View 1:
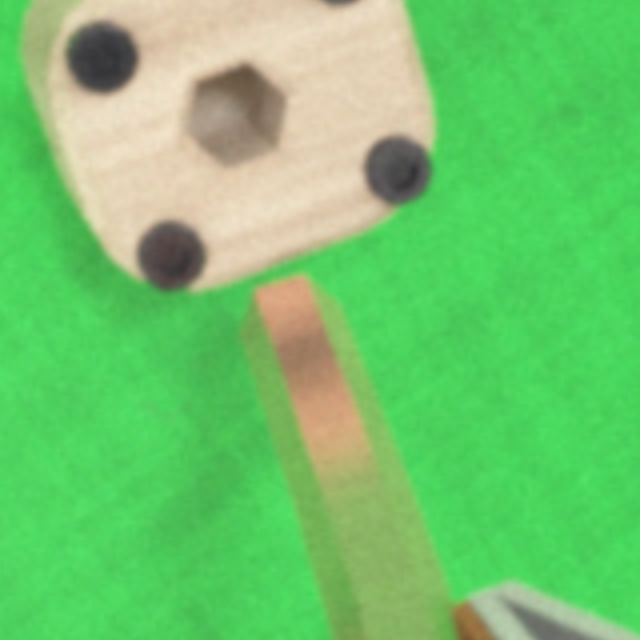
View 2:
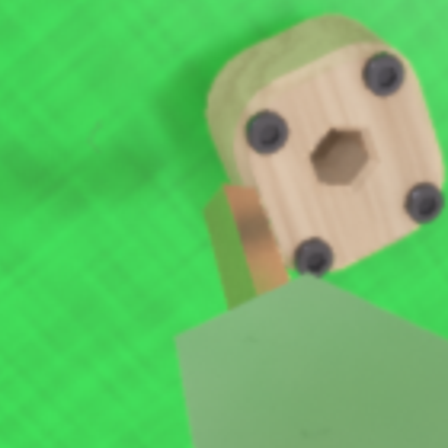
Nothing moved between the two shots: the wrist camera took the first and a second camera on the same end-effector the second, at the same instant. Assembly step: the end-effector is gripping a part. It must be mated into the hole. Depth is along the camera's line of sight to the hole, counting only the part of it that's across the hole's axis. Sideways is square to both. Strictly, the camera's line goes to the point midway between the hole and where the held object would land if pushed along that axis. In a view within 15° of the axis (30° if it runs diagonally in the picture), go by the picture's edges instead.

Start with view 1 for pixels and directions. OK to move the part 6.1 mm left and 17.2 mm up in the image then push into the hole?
Not yet. Tilt the part's rear end 4° right and 11° up in the image, pivoting on its tip. Then make that move, and guide it straight in.
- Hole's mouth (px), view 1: (240, 119)
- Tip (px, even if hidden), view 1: (288, 315)
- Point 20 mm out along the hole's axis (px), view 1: (309, 187)
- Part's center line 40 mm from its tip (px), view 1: (386, 600)
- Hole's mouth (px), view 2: (342, 160)
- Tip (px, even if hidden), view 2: (234, 211)
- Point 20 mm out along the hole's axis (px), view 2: (397, 220)
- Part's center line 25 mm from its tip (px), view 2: (257, 285)
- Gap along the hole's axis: 2.2 mm
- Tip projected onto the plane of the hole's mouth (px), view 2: (229, 205)
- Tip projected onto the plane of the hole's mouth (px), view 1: (281, 307)
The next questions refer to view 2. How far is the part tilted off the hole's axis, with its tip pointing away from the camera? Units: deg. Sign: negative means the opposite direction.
10
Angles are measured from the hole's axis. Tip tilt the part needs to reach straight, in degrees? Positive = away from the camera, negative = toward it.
-10°
